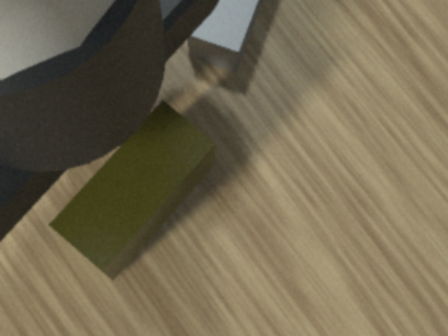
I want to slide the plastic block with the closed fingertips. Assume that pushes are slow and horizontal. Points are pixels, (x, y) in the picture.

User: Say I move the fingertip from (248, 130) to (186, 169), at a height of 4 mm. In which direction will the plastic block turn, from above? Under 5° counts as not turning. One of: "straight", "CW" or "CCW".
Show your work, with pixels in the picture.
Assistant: In the picture, it goes mostly left.
The center of mass is at (137, 193). Projected to the push's height, it's at (139, 199).
The push's line passes through the center of mass.
Pushing left, through the center of mass, slides it with almost no turn.
Answer: straight
